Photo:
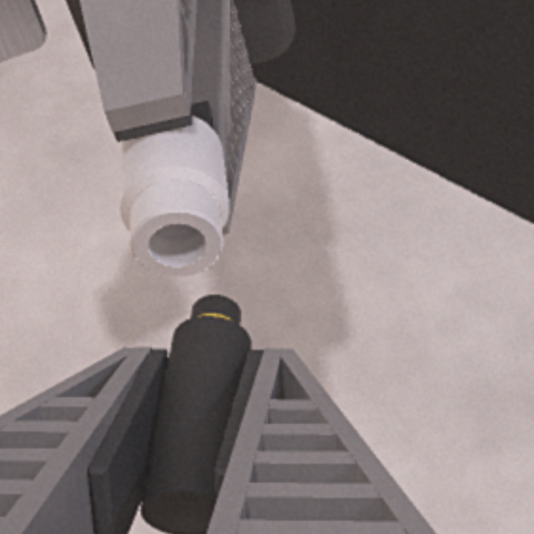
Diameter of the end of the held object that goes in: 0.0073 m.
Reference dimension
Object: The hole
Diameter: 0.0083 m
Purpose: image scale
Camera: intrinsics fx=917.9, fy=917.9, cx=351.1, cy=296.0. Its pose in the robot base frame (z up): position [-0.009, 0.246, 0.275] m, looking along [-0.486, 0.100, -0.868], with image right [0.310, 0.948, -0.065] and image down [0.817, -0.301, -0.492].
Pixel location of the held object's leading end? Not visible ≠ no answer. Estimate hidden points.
(217,310)
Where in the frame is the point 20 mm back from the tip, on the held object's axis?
(200,423)
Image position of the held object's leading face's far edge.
(218,326)
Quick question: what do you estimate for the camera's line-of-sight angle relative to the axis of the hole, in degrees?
42
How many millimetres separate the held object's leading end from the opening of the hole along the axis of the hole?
9 mm
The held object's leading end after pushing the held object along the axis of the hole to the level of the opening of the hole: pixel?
(213,268)
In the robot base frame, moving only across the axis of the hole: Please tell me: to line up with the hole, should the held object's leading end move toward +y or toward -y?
-y
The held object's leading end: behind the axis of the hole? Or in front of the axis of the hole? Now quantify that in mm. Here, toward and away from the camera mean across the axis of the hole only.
5 mm behind
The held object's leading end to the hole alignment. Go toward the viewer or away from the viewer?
Toward
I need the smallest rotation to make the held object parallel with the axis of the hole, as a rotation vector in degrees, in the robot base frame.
[-3, 0, 10]
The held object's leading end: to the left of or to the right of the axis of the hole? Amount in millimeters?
5 mm right
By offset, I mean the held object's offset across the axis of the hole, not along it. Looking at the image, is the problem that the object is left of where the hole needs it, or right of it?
It's right of it.
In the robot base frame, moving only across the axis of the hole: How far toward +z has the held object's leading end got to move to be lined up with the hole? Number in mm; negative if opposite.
6
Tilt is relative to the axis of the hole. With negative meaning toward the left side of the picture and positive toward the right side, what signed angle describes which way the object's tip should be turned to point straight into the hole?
-10°
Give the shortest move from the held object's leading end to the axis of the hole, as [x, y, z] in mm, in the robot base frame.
[-1.9, -3.8, 5.8]
